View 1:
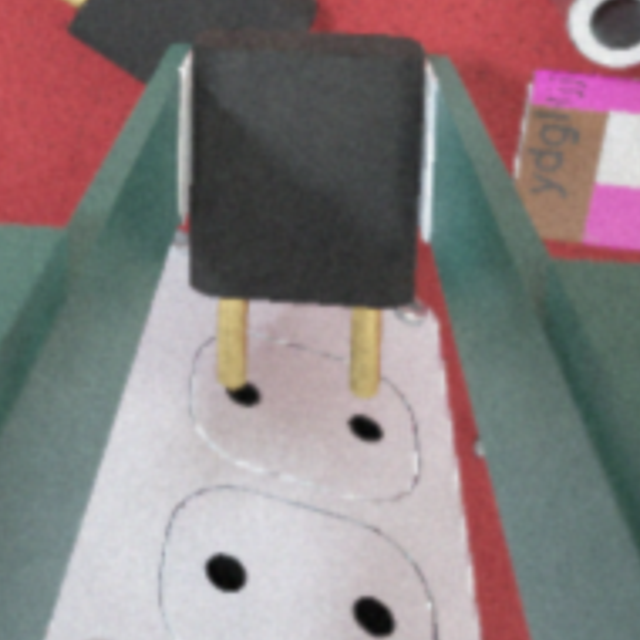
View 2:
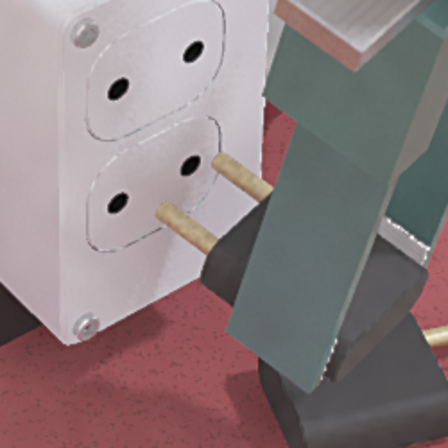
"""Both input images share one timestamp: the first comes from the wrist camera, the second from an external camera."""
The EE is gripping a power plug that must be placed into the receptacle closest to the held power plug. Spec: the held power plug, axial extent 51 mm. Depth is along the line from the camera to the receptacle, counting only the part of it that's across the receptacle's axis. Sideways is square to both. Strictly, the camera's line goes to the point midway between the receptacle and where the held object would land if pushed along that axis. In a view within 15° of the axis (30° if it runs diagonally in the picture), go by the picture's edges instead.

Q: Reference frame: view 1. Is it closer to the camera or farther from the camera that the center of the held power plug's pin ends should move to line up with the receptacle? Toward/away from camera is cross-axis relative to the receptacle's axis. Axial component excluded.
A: Farther
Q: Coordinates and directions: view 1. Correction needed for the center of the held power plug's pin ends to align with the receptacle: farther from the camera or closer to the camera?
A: Farther
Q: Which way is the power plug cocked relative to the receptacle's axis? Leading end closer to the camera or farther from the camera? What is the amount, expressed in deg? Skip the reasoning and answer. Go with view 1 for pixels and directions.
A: Closer, 9°
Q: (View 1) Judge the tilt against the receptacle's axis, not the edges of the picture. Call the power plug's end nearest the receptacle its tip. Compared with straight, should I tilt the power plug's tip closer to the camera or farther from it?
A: Farther from the camera.
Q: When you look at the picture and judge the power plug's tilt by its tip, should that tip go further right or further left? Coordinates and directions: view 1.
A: The tip should go further left.
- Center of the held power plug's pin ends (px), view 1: (297, 387)
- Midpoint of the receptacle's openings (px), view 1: (304, 410)
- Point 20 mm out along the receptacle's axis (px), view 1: (343, 306)
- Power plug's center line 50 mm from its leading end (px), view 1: (307, 49)
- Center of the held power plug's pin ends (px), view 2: (188, 182)
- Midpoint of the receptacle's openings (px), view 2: (154, 184)
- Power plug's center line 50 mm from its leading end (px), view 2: (378, 324)
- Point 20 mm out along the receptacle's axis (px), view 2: (213, 238)
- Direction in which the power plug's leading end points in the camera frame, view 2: [-0.78, -0.57, 0.24]
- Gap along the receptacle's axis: 7 mm
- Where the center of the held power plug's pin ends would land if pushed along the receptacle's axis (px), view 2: (166, 163)
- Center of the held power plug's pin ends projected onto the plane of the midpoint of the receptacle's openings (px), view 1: (283, 425)
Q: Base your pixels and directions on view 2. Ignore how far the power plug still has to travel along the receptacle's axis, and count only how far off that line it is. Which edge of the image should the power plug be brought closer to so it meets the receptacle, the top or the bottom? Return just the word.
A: bottom
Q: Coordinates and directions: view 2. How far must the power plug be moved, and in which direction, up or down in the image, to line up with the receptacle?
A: 5 mm down
